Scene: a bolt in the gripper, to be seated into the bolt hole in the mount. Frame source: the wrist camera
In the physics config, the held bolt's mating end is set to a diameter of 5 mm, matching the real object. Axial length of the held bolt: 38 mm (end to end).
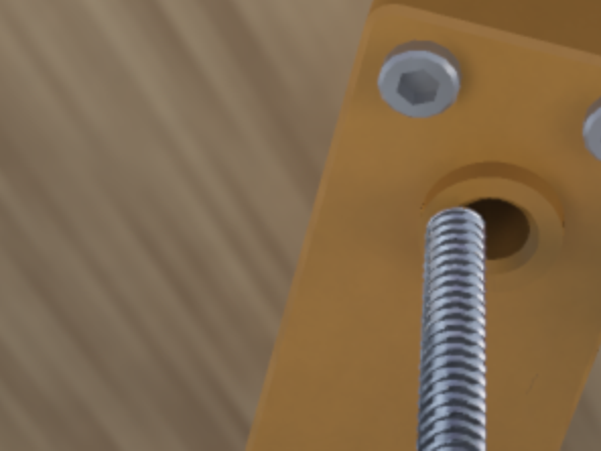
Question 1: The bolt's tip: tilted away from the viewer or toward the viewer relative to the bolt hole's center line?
Toward

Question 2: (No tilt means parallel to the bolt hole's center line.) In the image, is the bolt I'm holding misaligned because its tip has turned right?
No

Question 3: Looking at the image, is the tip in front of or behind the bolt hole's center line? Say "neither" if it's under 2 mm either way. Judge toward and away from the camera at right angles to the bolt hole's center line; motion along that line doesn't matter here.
neither
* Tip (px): (455, 226)
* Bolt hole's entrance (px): (490, 236)
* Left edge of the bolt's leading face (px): (426, 225)
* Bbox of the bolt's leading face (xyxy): [426, 205, 484, 248]
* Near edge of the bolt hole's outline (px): (495, 205)
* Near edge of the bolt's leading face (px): (459, 204)
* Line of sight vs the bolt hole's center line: 39.7 degrees
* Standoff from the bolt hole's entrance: 0.4 mm
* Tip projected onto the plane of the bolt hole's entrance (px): (456, 223)
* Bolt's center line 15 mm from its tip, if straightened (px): (431, 359)
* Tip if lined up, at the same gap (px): (489, 239)
